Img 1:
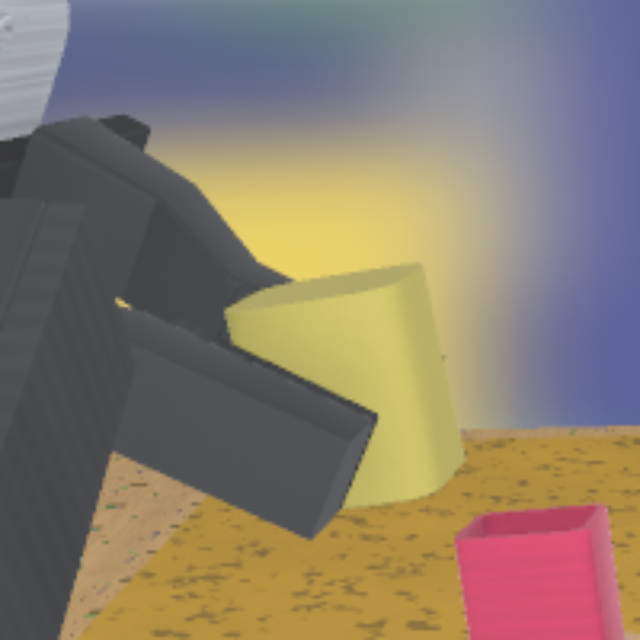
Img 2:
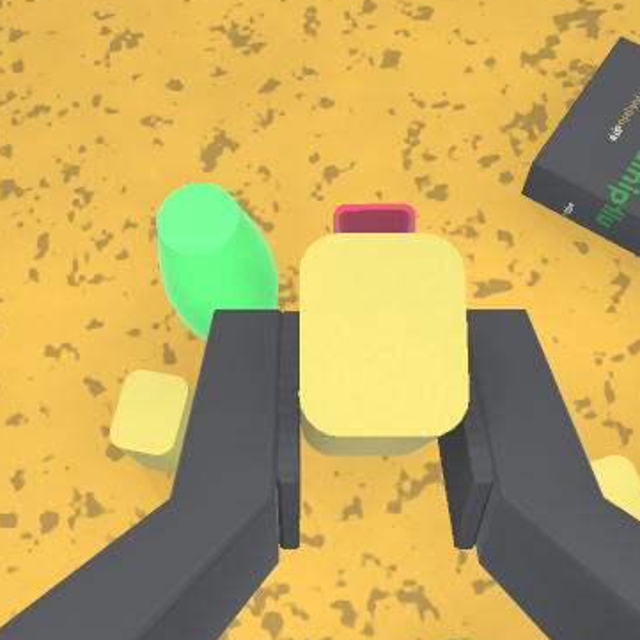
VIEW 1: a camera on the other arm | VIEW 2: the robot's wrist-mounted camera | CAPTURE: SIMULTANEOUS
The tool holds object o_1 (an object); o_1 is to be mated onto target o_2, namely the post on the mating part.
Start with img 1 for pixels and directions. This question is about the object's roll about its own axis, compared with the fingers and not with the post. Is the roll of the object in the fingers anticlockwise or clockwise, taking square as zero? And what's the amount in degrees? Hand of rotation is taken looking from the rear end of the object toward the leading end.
0°

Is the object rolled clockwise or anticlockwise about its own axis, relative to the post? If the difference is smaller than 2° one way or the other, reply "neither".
neither

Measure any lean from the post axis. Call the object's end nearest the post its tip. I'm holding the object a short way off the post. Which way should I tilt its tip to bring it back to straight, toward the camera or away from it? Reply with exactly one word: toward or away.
toward

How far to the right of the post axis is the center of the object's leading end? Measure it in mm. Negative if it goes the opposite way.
-19.1

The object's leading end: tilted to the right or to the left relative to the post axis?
Right

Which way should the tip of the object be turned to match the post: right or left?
Left

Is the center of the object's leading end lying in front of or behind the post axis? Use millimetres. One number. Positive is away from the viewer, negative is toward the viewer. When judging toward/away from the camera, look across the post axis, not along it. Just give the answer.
8.2

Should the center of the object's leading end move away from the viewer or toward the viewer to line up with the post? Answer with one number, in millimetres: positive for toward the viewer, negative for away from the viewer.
8.2
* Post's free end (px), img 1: (531, 521)
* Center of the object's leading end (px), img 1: (371, 486)
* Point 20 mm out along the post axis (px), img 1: (508, 364)
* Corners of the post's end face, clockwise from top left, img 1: (449, 541), (479, 513), (609, 503), (587, 530)
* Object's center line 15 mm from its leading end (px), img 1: (345, 373)
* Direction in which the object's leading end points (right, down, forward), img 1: [0.18, 0.95, 0.23]
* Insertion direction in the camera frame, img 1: [0.13, 0.98, 0.17]
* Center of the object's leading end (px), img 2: (364, 377)
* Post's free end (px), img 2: (374, 255)
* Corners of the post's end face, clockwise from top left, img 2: (333, 204), (415, 203), (416, 309), (331, 309)
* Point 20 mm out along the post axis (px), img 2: (376, 196)
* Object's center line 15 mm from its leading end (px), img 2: (373, 354)
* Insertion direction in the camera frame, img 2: [0.07, 0.19, 0.98]
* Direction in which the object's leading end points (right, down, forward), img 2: [0.00, 0.15, 0.99]
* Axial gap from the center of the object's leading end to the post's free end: 5.9 mm
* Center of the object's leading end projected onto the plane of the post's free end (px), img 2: (364, 386)
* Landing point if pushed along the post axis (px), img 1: (378, 530)
